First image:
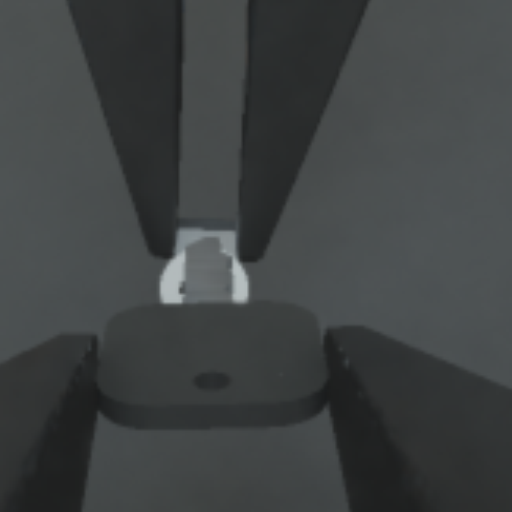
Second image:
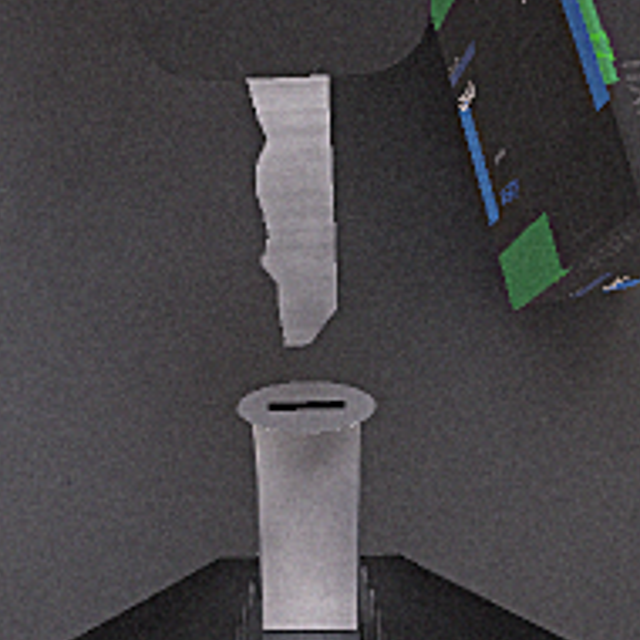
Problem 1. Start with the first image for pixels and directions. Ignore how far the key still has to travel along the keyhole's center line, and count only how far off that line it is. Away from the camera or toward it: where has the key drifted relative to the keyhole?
Toward it
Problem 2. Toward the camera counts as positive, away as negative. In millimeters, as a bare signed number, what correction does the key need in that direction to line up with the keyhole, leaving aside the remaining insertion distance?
-9.7
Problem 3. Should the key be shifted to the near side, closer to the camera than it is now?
No
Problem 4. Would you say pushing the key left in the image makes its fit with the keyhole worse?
No
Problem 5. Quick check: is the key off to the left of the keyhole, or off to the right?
It's off to the right.
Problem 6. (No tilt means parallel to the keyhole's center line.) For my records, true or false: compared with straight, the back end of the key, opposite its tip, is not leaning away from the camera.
False
